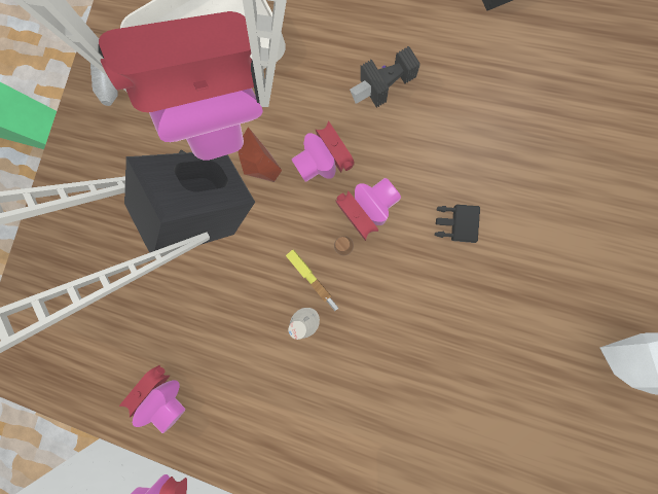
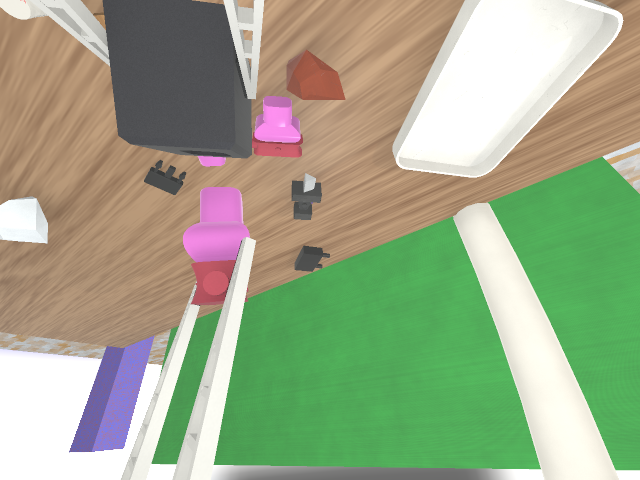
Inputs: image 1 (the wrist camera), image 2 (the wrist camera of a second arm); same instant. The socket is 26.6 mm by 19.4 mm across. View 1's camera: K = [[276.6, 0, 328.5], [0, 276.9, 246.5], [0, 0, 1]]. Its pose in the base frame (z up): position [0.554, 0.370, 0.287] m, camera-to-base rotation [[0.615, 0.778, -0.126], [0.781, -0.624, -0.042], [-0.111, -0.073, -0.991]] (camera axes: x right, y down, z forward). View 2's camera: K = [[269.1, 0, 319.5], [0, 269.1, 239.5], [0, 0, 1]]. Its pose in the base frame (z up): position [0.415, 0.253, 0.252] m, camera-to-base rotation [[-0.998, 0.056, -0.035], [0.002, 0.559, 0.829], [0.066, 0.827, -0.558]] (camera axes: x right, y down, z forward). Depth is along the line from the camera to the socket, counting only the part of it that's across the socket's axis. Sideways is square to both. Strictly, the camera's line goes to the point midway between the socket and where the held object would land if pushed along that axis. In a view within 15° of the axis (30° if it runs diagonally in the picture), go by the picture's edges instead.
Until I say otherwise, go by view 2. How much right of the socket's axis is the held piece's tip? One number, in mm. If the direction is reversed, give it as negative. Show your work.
Leading end at (222, 197), socket at (207, 153)
Gap along the axis ≈ 20.2 mm
Pushed straight in, it lands at (221, 155)
Its miss has a component of 13.6 px right
Scale that way ≈ 2.26 px/mm
Offset = 13.6 / 2.26 = 6.0 mm
Answer: 6.0
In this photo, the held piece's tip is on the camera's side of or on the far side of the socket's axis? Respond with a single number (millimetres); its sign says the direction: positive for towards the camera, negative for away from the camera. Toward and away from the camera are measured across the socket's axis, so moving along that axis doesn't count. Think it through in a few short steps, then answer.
View 2: leading end at (222, 197), socket at (207, 153)
View 1: leading end at (216, 142), socket at (202, 175)
Let g be the gap along the axis, d the offset away from view 2's camera, and s the offset to the right in view 2
s ≈ 6.0 mm
In view 2 it looks 20.4 mm out along the axis: 1.0 g + 0.06 d = 20.4
In view 1 it looks 1.0 mm across the axis (right is positive): 0.9 d - 0.44 s = 1.0
Solving: g = 20.2 mm, d = 4.0 mm
Answer: -4.0
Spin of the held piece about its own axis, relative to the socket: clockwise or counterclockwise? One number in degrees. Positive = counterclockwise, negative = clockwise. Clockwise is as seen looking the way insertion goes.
-6
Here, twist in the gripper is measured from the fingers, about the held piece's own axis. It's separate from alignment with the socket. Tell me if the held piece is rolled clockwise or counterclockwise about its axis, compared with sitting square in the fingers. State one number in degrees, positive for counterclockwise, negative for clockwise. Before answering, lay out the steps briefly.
Across its leading end, its midline runs from (203, 197) to (240, 197)
Square in the fingers, that would run from (204, 194) to (239, 199)
So it's rolled about 26° counterclockwise
Answer: 26
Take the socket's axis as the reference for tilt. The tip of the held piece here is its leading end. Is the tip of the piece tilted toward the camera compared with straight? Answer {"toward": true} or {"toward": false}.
{"toward": false}
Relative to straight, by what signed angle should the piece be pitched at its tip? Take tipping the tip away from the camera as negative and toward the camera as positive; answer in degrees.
+27°
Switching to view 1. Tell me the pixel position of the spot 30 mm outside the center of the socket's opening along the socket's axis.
(216, 136)
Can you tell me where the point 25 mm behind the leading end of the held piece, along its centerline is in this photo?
(204, 103)
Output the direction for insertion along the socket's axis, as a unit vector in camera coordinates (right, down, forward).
[-0.55, 0.43, 0.71]
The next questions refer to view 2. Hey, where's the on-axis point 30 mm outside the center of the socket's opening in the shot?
(210, 217)
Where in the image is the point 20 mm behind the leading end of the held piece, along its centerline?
(223, 235)
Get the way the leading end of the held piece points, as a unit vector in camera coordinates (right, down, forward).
[-0.10, -0.97, 0.22]
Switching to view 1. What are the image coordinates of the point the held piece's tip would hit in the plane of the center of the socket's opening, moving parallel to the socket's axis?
(207, 167)
